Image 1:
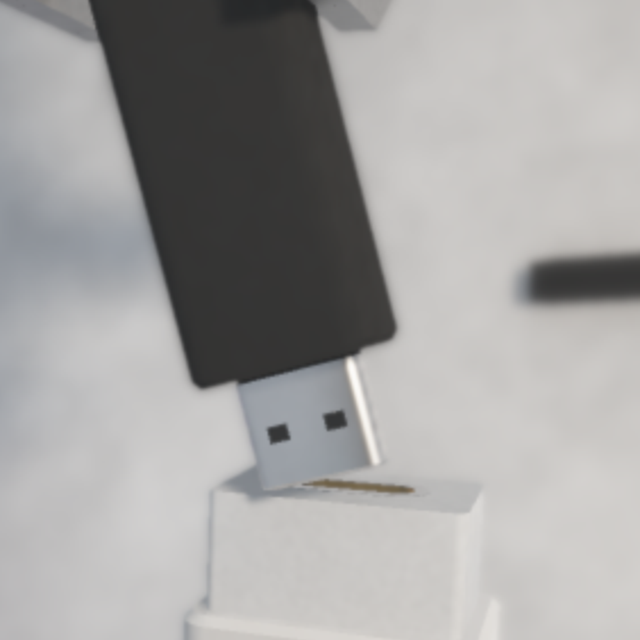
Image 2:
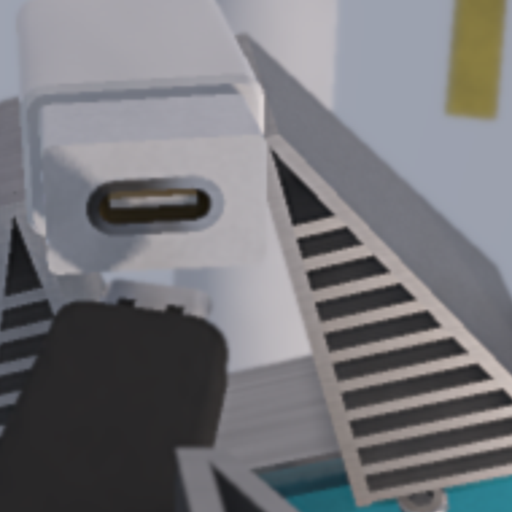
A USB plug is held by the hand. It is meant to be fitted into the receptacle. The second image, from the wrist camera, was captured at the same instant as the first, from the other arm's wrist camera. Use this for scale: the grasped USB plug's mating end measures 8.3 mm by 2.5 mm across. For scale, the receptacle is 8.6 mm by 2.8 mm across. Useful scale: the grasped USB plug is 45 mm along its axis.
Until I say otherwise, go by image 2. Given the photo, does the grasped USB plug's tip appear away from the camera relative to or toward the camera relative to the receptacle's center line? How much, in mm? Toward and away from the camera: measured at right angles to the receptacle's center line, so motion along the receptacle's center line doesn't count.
6.6 mm away
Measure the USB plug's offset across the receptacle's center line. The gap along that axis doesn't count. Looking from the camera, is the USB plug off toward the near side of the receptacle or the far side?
Far side
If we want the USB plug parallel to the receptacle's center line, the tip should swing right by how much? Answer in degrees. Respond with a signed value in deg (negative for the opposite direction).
-17
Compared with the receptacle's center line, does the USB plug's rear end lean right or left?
left
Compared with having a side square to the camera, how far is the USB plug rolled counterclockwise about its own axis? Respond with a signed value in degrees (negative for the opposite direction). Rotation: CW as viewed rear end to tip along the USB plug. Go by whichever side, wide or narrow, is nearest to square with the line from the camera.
15
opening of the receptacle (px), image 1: (351, 486)
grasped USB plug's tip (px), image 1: (326, 476)
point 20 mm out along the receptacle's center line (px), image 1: (364, 183)
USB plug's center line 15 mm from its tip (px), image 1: (263, 237)
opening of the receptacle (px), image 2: (155, 206)
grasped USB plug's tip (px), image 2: (158, 296)
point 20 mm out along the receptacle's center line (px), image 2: (193, 358)
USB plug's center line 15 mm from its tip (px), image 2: (117, 418)
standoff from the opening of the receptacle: 1.8 mm
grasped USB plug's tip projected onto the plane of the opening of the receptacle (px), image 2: (155, 283)
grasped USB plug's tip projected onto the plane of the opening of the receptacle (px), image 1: (325, 505)
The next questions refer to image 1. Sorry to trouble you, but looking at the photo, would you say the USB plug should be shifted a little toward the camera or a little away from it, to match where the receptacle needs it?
away
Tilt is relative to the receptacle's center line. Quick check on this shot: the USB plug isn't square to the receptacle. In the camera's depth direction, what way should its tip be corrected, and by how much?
Away from the camera, 3°
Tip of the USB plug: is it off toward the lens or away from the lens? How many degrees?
Toward the lens, 3°
